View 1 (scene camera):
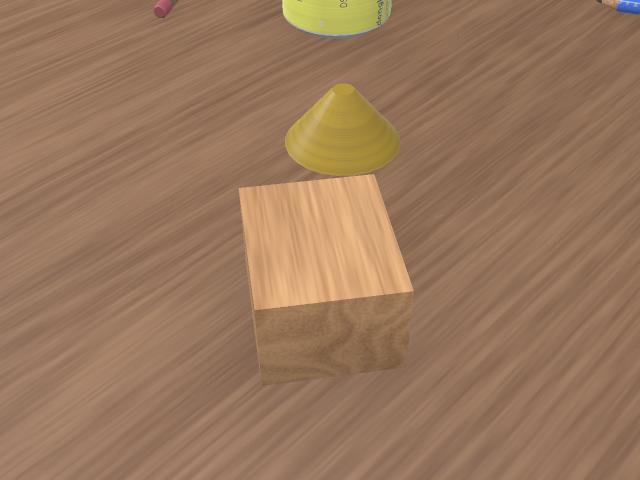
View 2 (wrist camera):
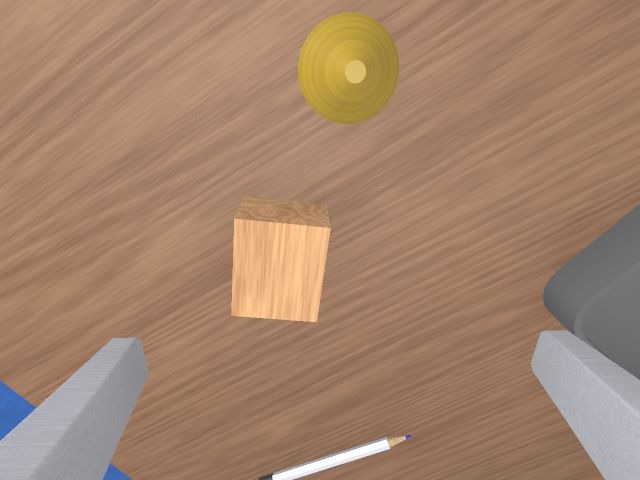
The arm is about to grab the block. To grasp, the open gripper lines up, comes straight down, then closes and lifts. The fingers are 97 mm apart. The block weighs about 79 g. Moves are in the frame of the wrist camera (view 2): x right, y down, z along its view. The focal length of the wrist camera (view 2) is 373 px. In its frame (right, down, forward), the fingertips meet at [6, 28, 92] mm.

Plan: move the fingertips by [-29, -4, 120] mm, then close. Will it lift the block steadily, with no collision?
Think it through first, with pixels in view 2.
Open fingertips: [193, 282] and [364, 281]
Their height above the table: 44 mm
Way in: clear.
Between the pads: nothing. They close 5 mm short of it.
Answer: No.

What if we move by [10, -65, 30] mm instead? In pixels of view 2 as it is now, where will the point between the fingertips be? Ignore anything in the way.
[367, 124]

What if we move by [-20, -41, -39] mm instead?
[225, 147]
